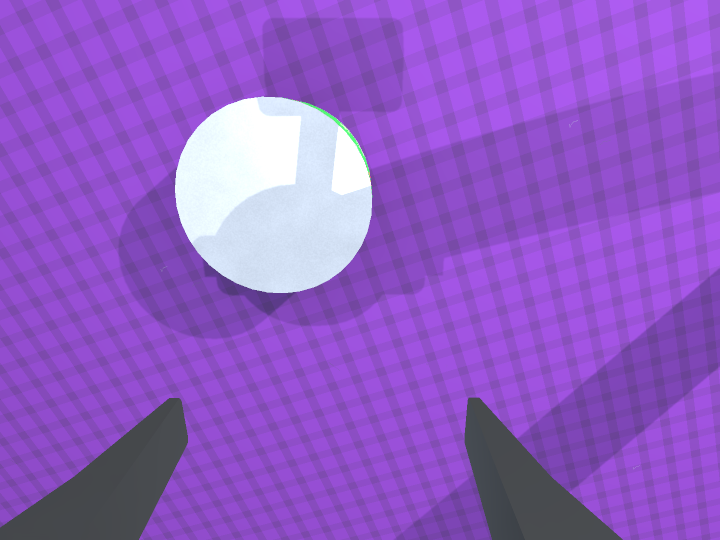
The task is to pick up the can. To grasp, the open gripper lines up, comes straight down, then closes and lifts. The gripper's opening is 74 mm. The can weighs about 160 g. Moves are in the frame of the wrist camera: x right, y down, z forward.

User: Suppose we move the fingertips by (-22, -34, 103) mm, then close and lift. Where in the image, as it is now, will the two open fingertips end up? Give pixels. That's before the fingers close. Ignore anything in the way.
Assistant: (223, 279) and (370, 278)

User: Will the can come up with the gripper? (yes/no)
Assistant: no
